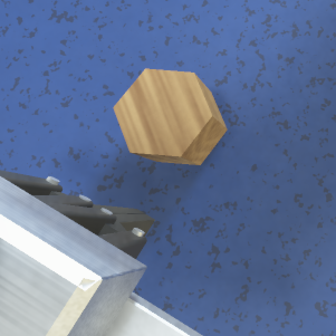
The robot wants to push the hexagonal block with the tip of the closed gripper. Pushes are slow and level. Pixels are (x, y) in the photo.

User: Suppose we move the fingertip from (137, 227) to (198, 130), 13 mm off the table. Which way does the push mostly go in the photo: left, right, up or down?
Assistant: up

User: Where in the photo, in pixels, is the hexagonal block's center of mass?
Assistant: (174, 119)

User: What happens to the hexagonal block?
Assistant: It slides, and turns counterclockwise by about 30° (seen from above).
